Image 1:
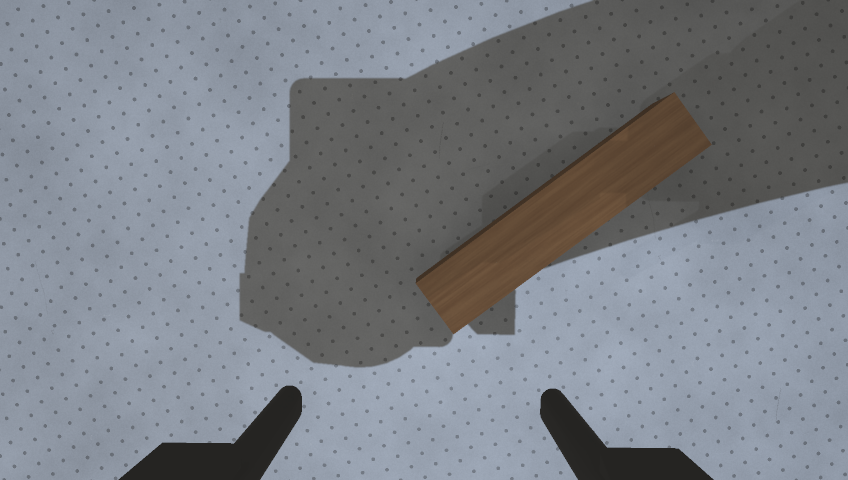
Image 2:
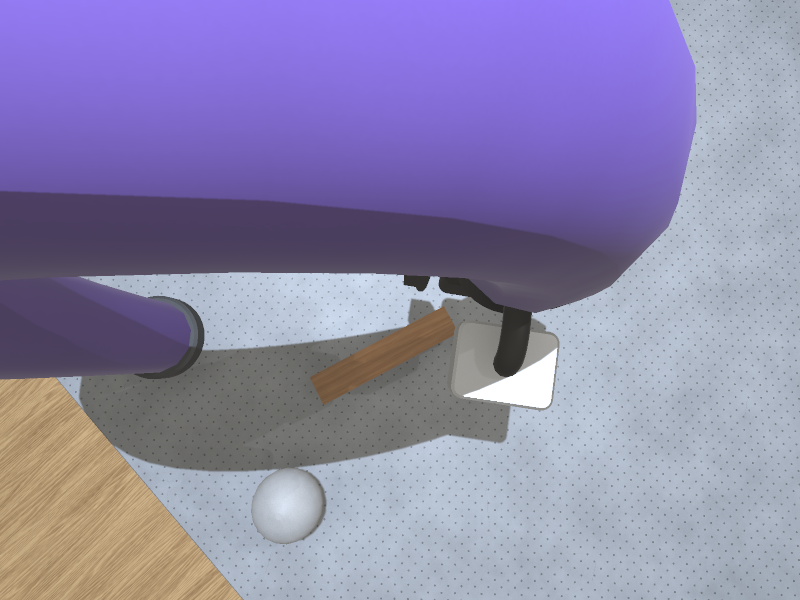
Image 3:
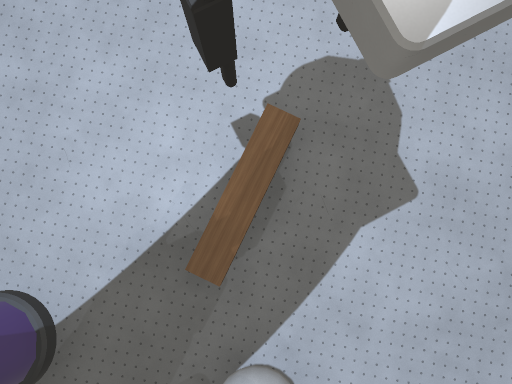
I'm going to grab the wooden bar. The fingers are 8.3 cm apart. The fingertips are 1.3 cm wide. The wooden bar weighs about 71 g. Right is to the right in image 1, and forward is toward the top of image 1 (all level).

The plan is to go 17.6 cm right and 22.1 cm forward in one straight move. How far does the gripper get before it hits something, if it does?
All the way
